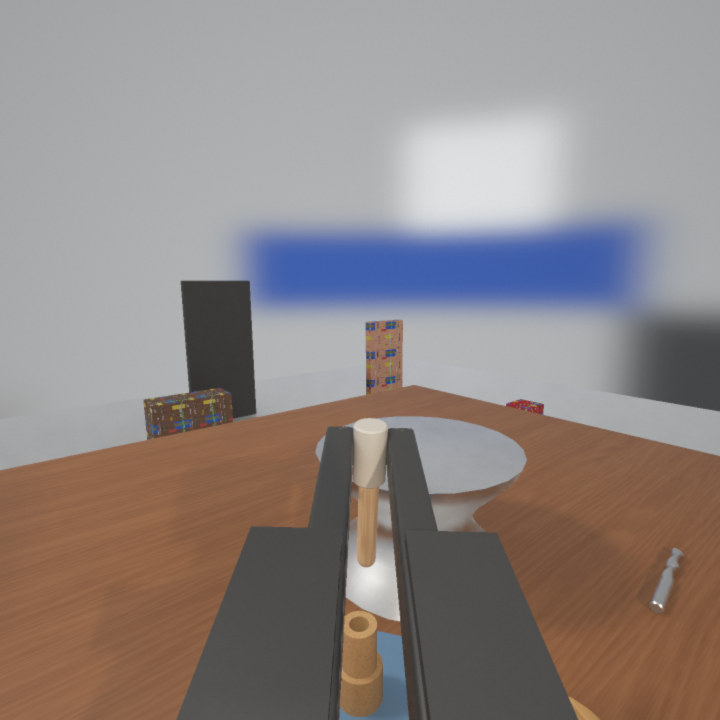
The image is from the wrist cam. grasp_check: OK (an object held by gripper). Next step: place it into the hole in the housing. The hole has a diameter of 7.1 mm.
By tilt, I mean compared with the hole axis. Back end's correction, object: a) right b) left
b

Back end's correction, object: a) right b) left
b

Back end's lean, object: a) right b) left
a

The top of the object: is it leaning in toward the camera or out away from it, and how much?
In toward the camera, 7 degrees

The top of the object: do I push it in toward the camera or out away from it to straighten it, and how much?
Out away from the camera, 7 degrees

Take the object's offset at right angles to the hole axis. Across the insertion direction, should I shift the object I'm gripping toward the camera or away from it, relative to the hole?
I should shift it toward the camera.

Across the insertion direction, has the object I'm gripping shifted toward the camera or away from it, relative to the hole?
It has shifted away from the camera.

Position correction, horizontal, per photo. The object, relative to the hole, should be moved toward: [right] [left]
Left
